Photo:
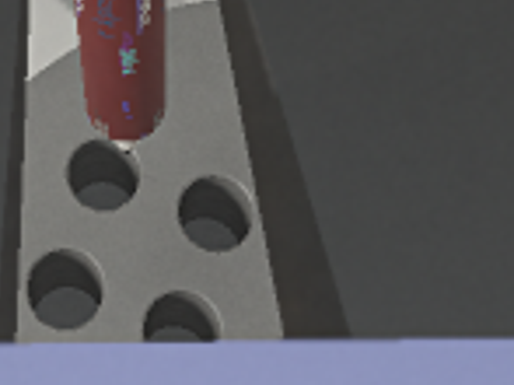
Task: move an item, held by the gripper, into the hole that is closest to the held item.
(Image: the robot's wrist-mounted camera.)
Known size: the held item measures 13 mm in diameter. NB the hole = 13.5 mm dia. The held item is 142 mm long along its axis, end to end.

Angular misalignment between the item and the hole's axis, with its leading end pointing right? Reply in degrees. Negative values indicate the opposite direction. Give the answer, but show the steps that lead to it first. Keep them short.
Leading end at (127, 150)
50 mm back along its center line: (121, 23)
If it were straight, that would be at (135, 27)
The difference has a component of 14.1 px left
At about 6.92 px/mm, that's 14.1 / 6.92 = 2.0 mm
Its rear end leans asin(2.0 / 50) = 2° that way, so its leading end points right
Answer: 2
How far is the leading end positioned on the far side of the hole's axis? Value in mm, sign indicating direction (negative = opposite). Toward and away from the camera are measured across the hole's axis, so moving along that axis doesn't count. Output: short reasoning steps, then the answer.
Leading end at (127, 150), hole at (104, 172)
Gap along the axis ≈ 18.0 mm
Pushed straight in, it lands at (125, 184)
Its miss has a component of 10.6 px closer to the camera
Scale that way ≈ 5.43 px/mm
Offset = 10.6 / 5.43 = 2.0 mm
Answer: -2.0
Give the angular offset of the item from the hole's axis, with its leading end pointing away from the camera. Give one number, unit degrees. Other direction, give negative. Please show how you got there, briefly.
If it were straight, the item would be seen about 20° from end-on
It's seen about 20° from end-on
Its rear end leans 20 - 20 = 0°
Answer: 0
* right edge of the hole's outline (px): (140, 174)
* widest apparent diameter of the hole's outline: 73 px
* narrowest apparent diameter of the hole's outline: 71 px
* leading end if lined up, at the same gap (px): (104, 137)
